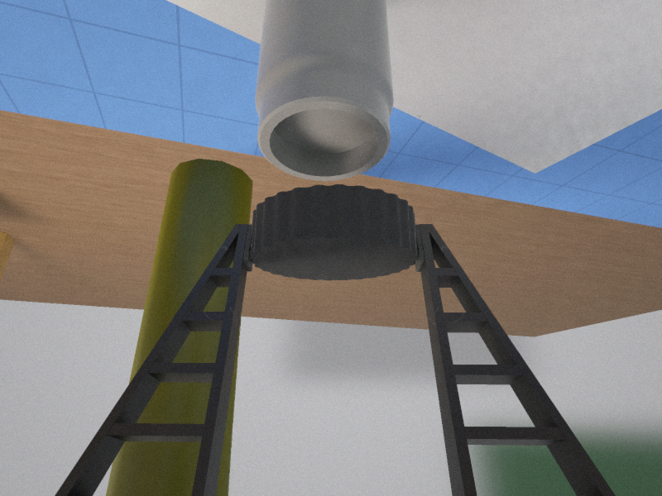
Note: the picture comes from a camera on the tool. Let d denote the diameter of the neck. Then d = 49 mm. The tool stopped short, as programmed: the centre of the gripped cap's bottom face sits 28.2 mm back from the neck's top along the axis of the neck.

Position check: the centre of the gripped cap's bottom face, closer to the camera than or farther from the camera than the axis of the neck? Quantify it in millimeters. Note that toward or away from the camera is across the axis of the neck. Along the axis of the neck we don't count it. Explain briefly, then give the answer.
Leading end at (333,219), neck at (323,146)
Gap along the axis ≈ 28.2 mm
Pushed straight on, it lands at (333,153)
Its miss has a component of 6.2 px farther from the camera
Scale that way ≈ 1.63 px/mm
Offset = 6.2 / 1.63 = 3.8 mm
Answer: 3.8 mm farther

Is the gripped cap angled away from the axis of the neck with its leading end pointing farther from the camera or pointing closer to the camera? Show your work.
If it were straight, the gripped cap would be seen about 63° from end-on
It's seen about 69° from end-on
Its back end leans 69 - 63 = 6° farther from the camera, so its leading end points closer to the camera
Answer: Closer

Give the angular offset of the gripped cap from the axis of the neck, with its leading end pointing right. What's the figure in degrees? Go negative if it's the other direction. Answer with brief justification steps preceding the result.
Leading end at (333,219)
10 mm back along its center line: (333,246)
If it were straight, that would be at (333,245)
The difference has a component of 0.2 px right
At about 2.93 px/mm, that's 0.2 / 2.93 = 0.1 mm
Its back end leans asin(0.1 / 10) = 1° that way, so its leading end points left
Answer: -1

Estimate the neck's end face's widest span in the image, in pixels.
127

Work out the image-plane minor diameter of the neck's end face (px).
79

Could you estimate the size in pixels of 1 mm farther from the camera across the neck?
1.7

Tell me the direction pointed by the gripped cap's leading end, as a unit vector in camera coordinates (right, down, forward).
[0.00, -0.95, 0.31]
